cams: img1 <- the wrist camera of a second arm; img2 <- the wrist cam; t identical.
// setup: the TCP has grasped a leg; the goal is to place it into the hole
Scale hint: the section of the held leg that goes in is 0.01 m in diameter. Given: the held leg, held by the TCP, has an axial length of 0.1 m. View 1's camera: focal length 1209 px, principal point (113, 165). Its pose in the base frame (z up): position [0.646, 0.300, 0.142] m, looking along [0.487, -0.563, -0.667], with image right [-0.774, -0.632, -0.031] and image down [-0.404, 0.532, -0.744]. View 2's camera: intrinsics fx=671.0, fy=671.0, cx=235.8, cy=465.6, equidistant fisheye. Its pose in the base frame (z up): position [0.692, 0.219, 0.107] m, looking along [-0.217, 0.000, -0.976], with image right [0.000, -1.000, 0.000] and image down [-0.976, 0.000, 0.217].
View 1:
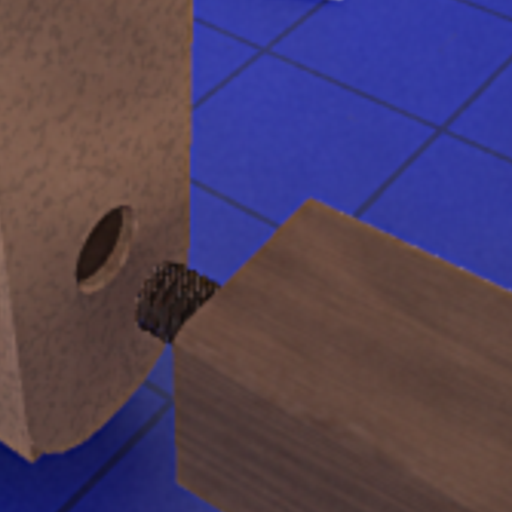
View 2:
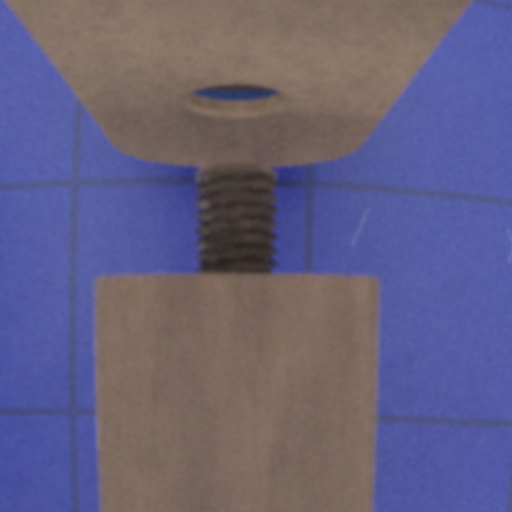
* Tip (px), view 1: (156, 293)
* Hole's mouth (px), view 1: (107, 249)
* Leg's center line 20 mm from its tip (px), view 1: (289, 366)
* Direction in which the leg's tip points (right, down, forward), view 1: [-0.77, -0.38, 0.51]
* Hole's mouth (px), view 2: (236, 102)
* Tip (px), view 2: (236, 172)
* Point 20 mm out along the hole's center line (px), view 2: (236, 268)
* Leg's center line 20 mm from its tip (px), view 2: (236, 337)
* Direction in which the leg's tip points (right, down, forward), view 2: [0.00, -0.98, -0.19]
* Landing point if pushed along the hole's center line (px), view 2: (236, 109)
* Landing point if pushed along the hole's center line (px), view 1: (108, 265)
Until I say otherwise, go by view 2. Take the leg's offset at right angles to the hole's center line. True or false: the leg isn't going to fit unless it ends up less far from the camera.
True
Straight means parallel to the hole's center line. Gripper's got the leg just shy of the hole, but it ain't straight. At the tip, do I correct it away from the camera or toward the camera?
Toward
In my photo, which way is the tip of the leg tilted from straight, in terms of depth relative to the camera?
Away from the camera
